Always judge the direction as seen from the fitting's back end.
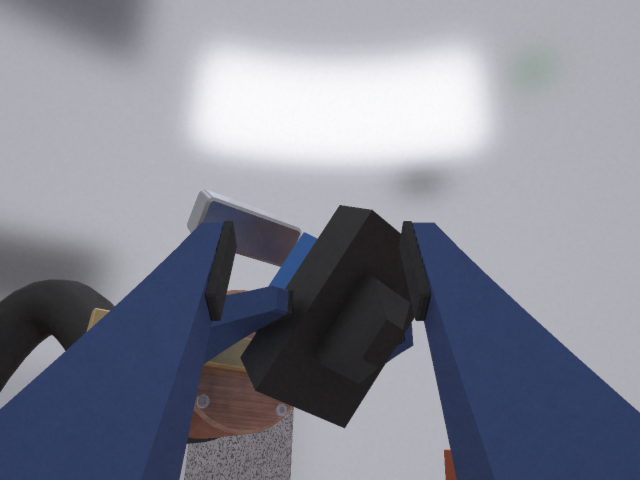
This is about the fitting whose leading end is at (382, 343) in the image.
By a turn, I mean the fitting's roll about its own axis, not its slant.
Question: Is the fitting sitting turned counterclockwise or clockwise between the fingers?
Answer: counterclockwise
